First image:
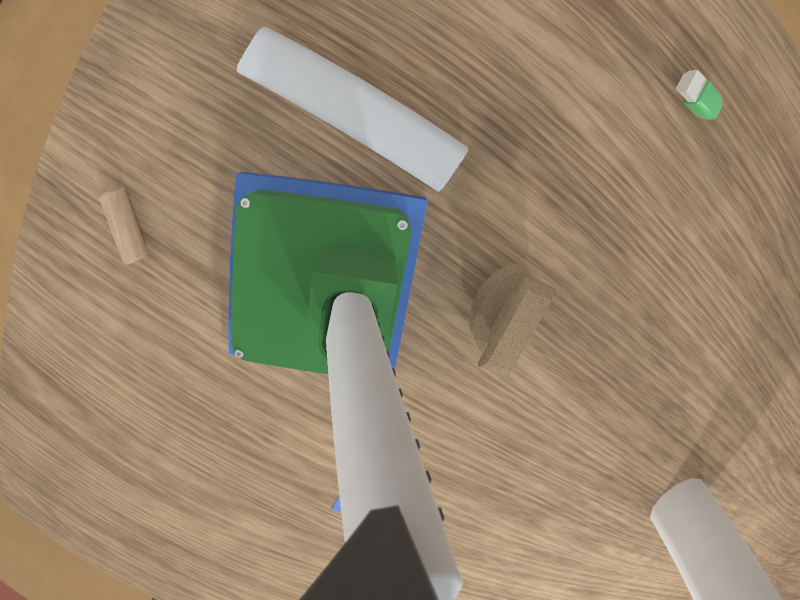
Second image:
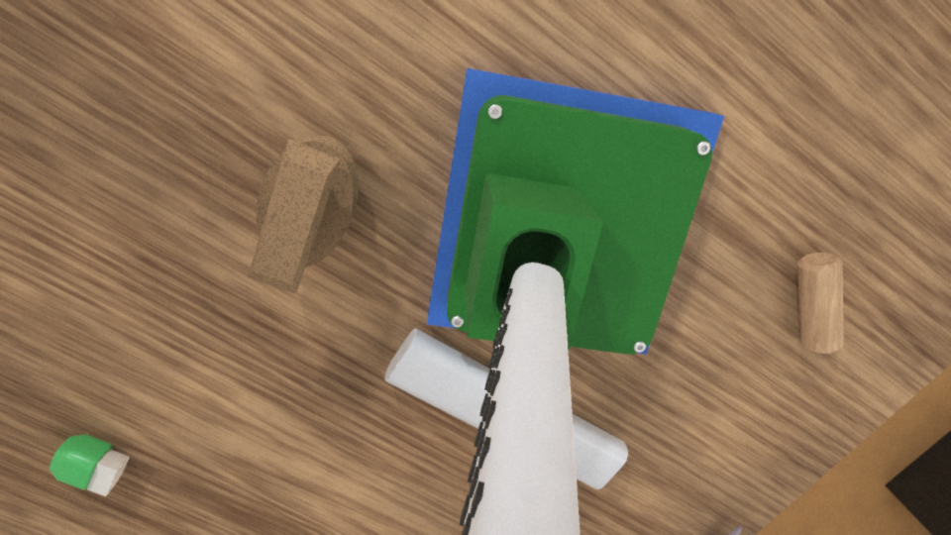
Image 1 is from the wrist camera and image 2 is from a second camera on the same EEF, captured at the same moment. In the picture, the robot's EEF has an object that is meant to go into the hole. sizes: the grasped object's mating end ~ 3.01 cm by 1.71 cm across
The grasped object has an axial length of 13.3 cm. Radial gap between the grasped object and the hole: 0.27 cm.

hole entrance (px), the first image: [347, 329]
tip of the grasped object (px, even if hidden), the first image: [348, 323]
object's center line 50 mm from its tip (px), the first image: [360, 387]
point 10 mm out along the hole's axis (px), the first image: [345, 339]
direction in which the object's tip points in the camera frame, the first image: [-0.18, -0.38, 0.91]
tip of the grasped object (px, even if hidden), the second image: [531, 303]
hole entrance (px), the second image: [533, 281]
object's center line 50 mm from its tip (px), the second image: [525, 384]
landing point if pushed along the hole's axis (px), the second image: [529, 296]
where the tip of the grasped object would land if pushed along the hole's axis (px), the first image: [349, 318]

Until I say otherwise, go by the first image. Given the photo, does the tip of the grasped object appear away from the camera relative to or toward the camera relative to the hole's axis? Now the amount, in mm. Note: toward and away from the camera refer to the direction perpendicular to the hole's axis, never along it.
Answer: toward, 5.7 mm

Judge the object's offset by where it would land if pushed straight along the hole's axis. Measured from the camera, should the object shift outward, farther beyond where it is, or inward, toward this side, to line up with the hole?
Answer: Outward

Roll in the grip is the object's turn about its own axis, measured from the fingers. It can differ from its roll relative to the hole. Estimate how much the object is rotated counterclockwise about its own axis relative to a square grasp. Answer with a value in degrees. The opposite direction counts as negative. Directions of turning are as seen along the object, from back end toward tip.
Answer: -28

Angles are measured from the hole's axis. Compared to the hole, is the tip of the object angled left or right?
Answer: Left.

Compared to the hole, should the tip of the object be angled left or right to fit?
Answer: Right.

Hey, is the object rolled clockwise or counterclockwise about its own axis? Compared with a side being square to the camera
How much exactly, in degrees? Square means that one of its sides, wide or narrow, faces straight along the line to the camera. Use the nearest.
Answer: clockwise, 20°

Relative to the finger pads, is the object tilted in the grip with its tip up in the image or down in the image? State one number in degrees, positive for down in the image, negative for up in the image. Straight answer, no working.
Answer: -3

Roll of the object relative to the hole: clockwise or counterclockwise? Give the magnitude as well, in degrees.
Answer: clockwise, 4°

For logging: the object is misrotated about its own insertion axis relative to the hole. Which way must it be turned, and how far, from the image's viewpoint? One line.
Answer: counterclockwise 4 degrees
